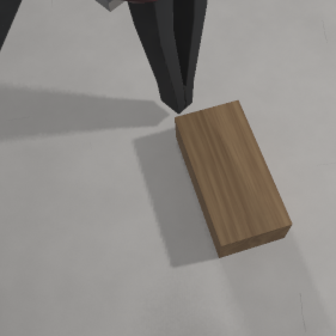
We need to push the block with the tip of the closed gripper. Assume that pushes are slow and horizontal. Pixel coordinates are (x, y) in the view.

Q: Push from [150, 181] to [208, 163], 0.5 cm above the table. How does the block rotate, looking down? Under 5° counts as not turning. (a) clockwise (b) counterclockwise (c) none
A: a
